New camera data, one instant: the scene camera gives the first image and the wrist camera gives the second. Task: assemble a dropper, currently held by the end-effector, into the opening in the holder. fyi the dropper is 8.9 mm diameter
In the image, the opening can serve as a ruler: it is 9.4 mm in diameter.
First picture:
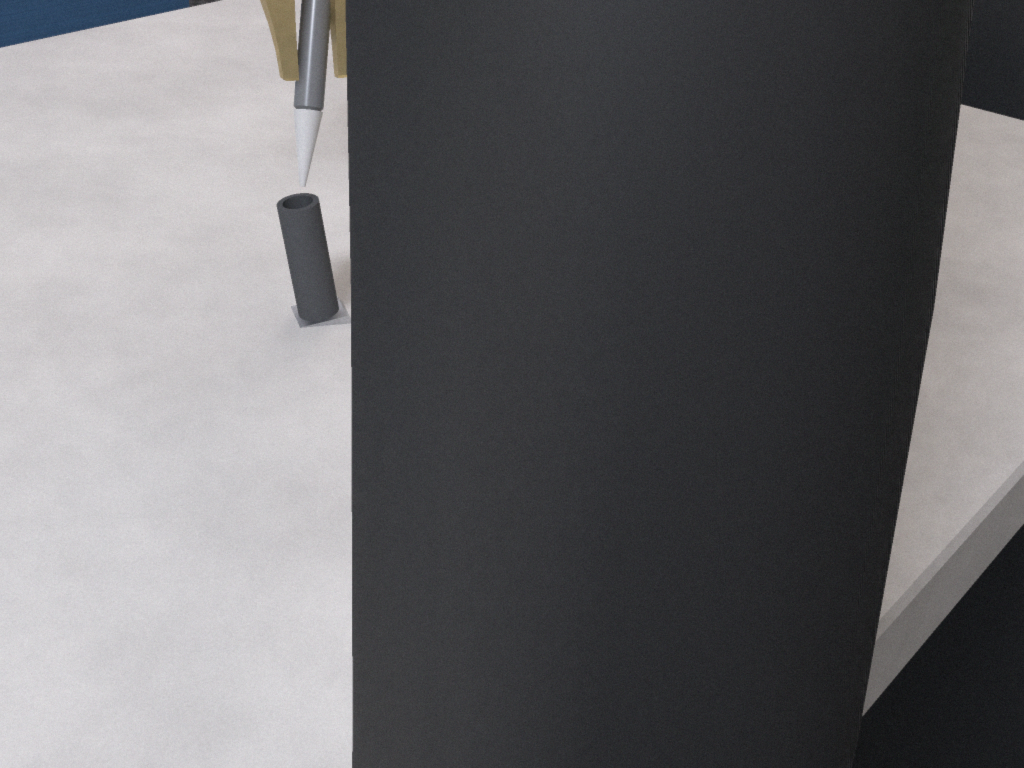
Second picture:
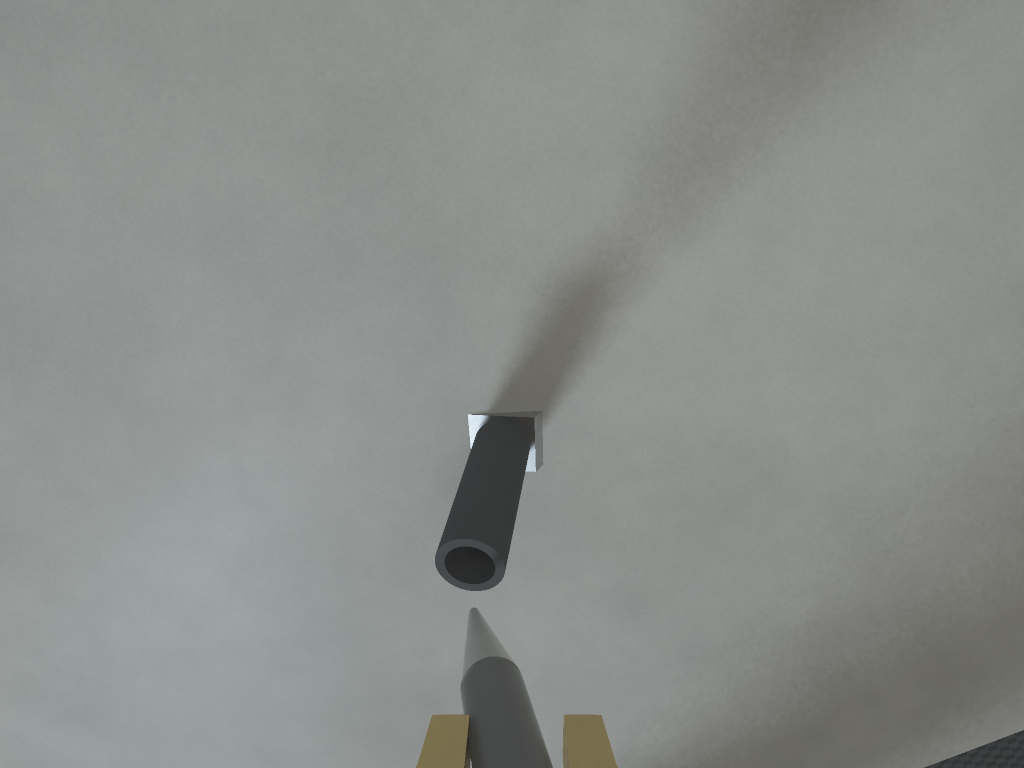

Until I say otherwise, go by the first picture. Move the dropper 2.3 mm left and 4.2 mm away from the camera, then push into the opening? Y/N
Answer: No. Tilt the dropper's back end 15 deg left and 26 deg toward the camera, pivoting on its tip. Then make that move, and guide it straight in.
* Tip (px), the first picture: (302, 186)
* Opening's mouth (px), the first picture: (297, 202)
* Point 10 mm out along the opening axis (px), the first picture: (291, 172)
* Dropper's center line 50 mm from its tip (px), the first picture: (315, 17)
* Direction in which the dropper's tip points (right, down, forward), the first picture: [-0.09, 0.99, 0.08]
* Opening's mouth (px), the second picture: (469, 565)
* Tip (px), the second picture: (473, 612)
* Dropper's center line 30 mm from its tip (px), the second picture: (500, 719)
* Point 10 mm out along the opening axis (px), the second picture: (457, 609)
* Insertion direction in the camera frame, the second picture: [0.14, -0.49, 0.86]
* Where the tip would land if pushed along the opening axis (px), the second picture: (480, 583)
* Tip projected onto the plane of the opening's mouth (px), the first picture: (306, 206)
